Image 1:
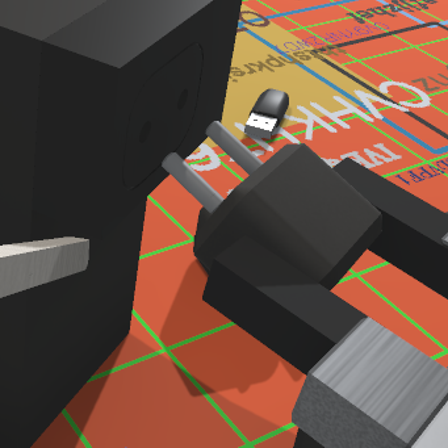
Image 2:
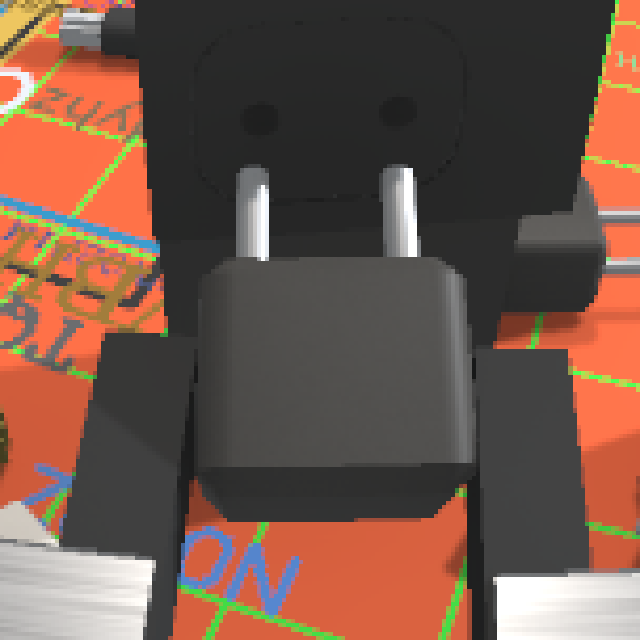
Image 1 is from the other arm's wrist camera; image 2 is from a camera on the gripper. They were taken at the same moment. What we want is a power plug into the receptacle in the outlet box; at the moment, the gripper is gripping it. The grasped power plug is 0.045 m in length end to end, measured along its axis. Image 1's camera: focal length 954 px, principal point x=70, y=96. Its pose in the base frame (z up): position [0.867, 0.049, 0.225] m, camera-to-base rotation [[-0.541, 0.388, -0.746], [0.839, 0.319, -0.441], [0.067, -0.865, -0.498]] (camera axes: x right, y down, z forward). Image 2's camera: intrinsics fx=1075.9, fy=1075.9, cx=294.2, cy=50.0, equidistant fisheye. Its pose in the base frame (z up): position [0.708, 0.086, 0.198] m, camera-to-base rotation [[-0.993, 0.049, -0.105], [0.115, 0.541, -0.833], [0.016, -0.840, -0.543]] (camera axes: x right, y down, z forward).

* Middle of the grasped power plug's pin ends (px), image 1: x=189, y=141
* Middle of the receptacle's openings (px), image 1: x=164, y=115
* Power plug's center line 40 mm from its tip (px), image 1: x=319, y=264
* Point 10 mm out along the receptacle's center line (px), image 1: x=202, y=129
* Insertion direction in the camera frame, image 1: [-0.84, -0.32, 0.44]
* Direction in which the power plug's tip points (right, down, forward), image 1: [-0.69, -0.67, 0.27]
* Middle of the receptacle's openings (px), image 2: x=329, y=116
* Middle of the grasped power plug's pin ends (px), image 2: x=325, y=172
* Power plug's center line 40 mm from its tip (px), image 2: x=333, y=472
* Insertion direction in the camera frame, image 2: [-0.12, -0.54, 0.83]
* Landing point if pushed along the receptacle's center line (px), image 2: x=317, y=136
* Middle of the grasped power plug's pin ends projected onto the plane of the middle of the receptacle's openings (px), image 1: x=159, y=130
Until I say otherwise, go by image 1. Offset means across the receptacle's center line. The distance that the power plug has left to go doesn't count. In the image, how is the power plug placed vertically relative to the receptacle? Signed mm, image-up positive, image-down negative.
-4 mm
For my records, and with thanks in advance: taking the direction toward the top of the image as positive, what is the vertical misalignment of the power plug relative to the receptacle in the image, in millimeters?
-4 mm
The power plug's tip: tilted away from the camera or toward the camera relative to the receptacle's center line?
Toward
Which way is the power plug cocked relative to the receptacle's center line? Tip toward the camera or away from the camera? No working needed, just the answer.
Toward
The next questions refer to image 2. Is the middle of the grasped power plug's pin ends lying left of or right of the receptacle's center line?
Left
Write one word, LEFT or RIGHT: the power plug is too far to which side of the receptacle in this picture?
LEFT
